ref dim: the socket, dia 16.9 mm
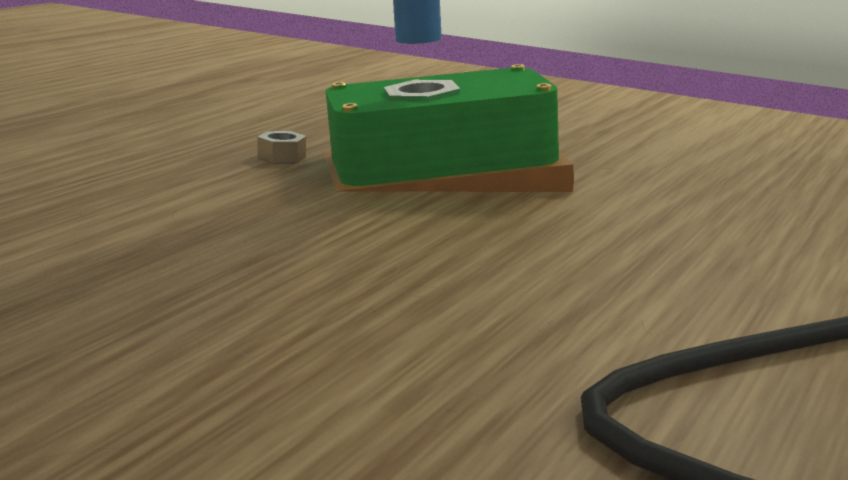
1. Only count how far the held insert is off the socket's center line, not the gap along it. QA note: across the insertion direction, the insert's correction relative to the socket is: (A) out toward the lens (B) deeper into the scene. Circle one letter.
A
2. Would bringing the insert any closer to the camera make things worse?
No
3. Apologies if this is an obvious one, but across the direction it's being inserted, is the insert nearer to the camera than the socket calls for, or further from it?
further
